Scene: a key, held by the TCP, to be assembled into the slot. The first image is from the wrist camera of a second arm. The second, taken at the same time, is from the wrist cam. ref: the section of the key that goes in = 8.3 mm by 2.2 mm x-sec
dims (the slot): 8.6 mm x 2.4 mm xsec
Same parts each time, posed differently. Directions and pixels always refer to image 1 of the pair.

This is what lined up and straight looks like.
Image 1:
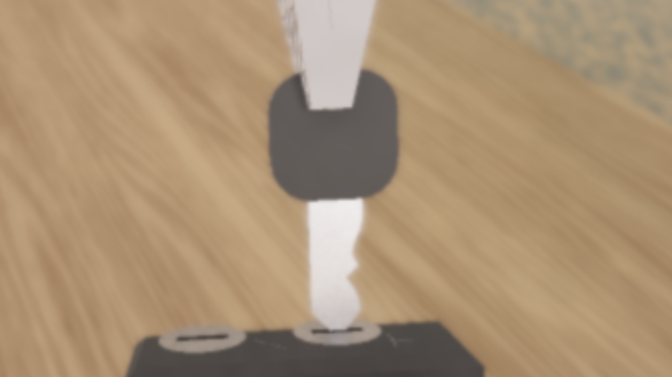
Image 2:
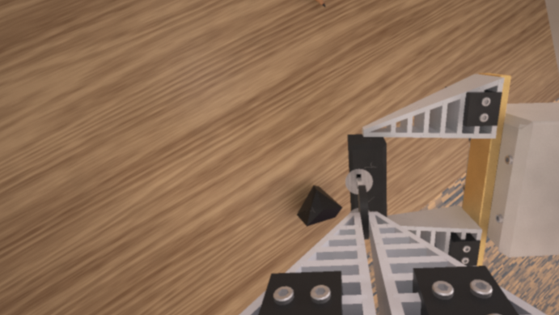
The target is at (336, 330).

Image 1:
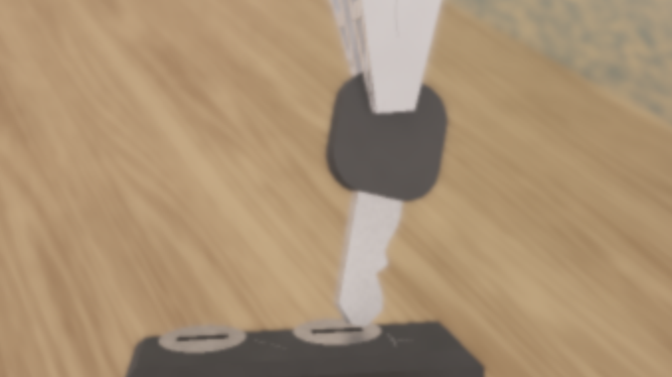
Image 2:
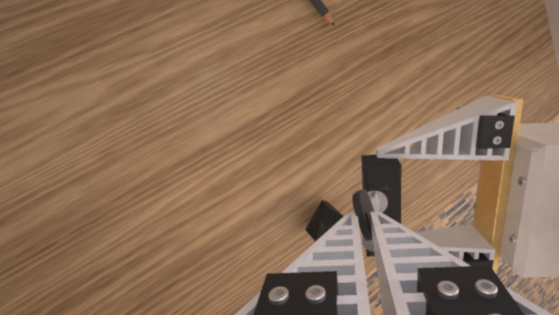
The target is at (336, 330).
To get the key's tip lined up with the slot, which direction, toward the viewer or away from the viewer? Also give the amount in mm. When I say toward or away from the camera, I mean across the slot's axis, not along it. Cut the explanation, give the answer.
away, 0.7 mm
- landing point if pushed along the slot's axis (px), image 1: (355, 331)

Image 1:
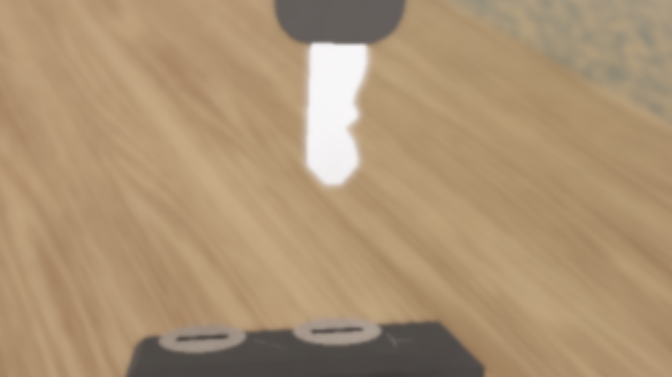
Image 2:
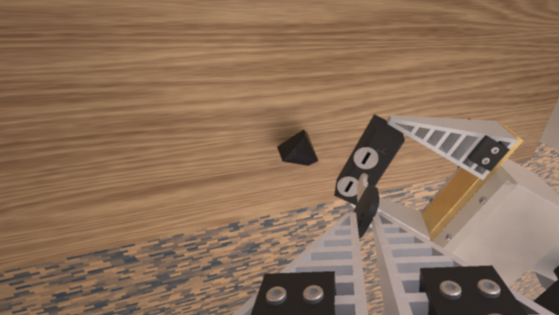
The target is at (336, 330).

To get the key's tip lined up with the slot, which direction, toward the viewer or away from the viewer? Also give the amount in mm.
toward, 2.3 mm
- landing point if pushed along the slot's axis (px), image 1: (334, 326)

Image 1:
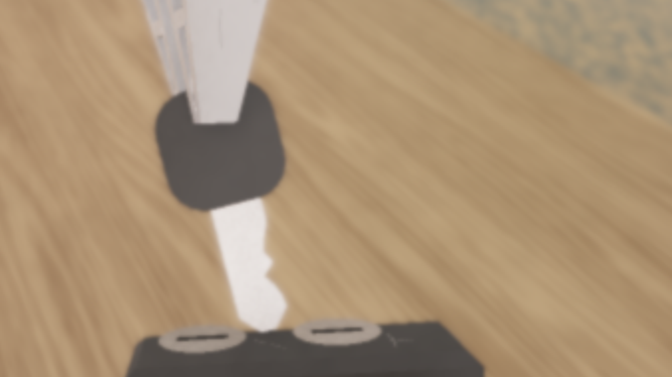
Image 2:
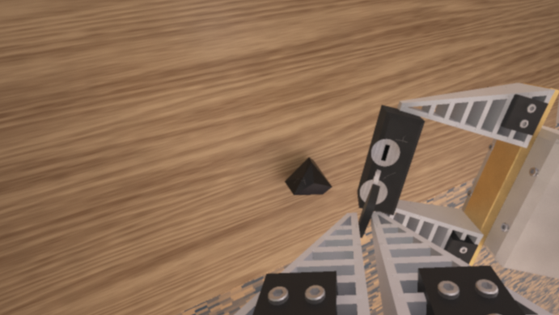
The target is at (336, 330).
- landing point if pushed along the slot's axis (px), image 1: (269, 332)

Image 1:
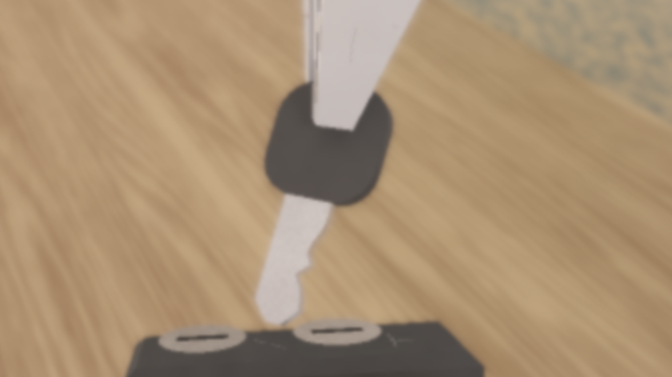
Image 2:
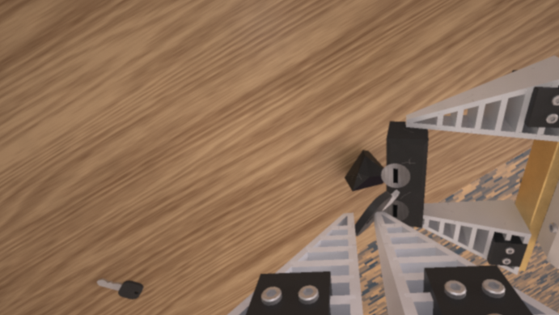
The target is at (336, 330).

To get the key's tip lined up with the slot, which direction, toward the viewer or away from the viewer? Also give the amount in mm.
away, 1.4 mm
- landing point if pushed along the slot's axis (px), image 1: (274, 334)
